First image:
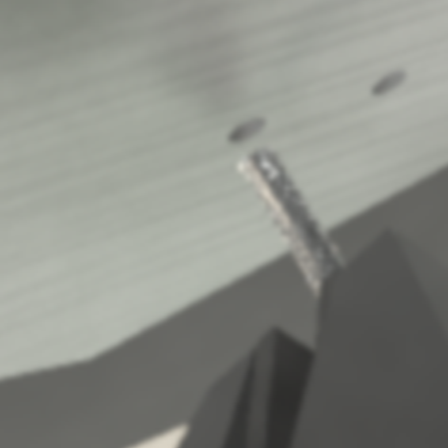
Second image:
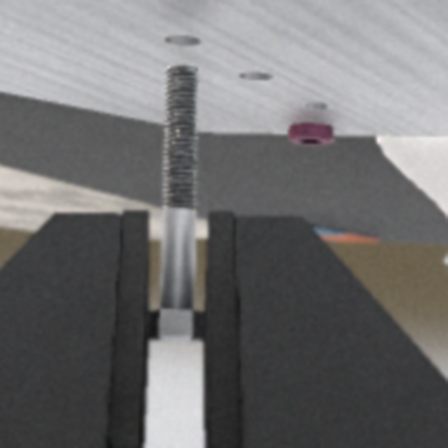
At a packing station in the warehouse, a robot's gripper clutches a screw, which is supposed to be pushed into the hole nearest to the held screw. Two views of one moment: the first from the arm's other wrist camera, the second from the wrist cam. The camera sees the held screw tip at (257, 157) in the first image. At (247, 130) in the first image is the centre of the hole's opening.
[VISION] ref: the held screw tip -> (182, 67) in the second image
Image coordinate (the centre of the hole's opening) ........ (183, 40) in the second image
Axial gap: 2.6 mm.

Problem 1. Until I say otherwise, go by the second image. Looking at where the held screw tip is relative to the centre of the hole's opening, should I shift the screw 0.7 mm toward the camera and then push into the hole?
Not yet. That move goes the wrong way. Tilt the screw's back end 2 degrees left, pivoting on its tip. Move the screw 0.7 mm away from the camera. Then push it straight in.
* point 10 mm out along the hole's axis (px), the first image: (308, 238)
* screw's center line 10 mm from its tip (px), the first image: (322, 264)
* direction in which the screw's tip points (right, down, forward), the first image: [-0.51, -0.82, 0.26]
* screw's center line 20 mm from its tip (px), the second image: (177, 299)
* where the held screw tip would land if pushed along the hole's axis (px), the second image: (183, 38)
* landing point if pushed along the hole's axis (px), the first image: (241, 129)
